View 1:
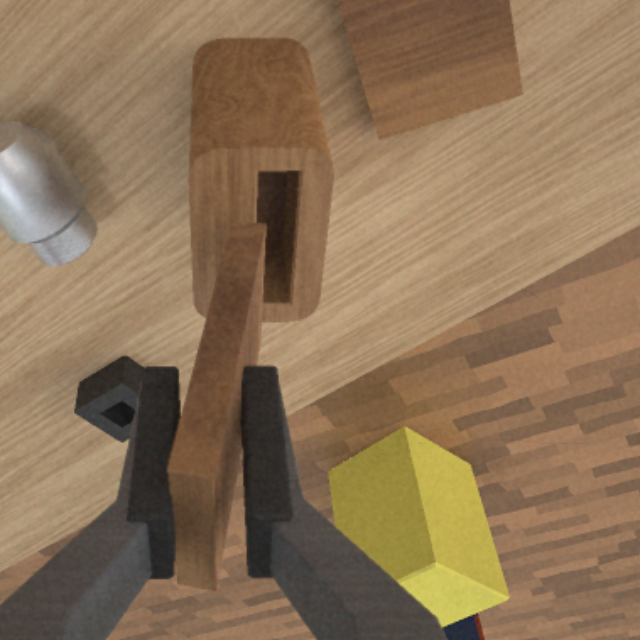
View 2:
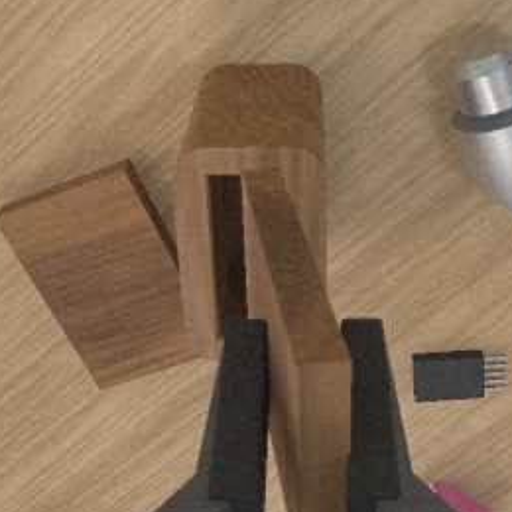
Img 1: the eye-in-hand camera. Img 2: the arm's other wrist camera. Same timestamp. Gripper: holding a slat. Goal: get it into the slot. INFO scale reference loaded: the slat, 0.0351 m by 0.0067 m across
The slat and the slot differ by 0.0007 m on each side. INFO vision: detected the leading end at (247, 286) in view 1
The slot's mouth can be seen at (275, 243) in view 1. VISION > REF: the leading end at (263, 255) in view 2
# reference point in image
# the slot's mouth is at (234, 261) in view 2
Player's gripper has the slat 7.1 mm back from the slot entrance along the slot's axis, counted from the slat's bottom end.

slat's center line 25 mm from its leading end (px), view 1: (227, 380)
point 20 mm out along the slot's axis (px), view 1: (281, 312)
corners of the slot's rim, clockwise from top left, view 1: (258, 172), (299, 172), (289, 304), (253, 304)
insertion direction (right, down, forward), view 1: [0.00, -0.65, 0.76]
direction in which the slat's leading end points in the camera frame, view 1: [0.18, -0.65, 0.74]
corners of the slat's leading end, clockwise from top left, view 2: (240, 170), (279, 166), (283, 332), (249, 336)
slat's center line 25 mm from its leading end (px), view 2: (285, 334)
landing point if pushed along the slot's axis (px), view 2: (265, 236)
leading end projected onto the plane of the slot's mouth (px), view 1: (246, 263)
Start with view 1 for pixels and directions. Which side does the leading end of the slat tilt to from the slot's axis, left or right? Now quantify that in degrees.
11° right
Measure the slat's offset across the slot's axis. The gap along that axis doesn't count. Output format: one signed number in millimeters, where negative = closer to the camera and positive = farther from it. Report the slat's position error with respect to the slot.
5.0
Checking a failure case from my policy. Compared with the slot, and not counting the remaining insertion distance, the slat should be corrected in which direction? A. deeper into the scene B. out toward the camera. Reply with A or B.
B
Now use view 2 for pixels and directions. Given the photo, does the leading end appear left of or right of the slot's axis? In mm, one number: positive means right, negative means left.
+5.2
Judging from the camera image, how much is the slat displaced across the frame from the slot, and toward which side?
5.2 mm toward the right
